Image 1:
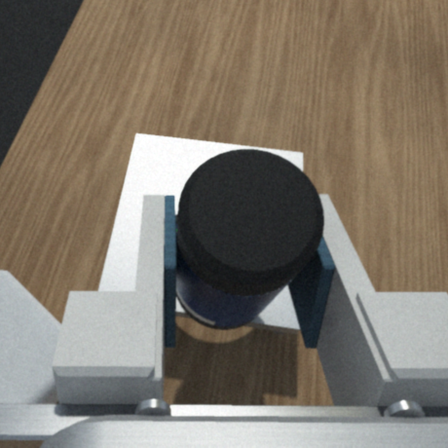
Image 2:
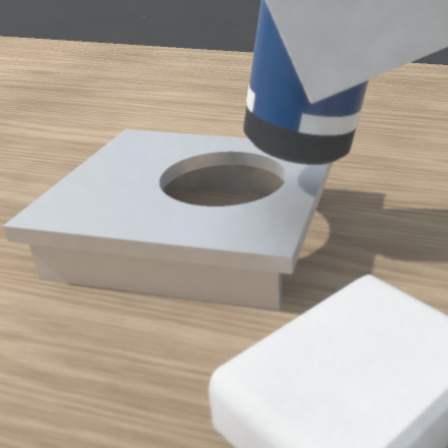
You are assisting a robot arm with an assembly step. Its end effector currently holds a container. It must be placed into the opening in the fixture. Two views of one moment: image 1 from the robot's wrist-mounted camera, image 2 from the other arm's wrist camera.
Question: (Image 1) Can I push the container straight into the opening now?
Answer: No. Swing the container's top 3° left and 11° away from the camera, pivoting on its lower end. Move the container 3.4 mm left and 18.8 mm away from the camera. Then slide it straight in.
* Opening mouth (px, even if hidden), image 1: (217, 241)
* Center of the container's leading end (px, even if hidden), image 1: (221, 282)
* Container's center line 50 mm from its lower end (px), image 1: (246, 221)
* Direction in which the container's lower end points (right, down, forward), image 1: [0.01, 0.36, 0.93]
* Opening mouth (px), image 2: (223, 176)
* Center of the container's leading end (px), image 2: (296, 143)
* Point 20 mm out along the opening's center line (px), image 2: (217, 101)
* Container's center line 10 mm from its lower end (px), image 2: (303, 105)
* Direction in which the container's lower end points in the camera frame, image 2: [-0.19, 0.83, 0.53]
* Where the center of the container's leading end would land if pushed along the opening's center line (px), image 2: (296, 178)
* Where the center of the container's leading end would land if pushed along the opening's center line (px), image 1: (218, 296)
